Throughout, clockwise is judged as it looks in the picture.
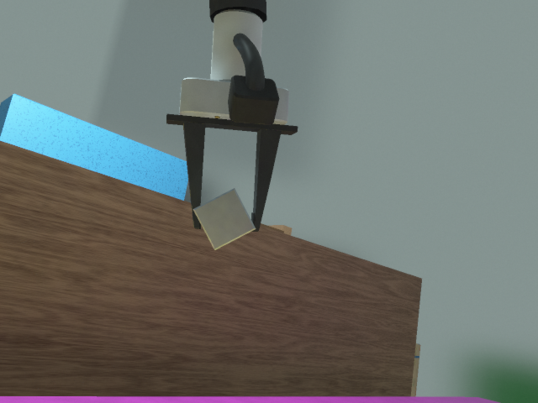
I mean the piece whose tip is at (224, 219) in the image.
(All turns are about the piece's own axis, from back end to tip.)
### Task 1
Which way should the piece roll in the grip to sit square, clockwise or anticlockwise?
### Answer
Clockwise
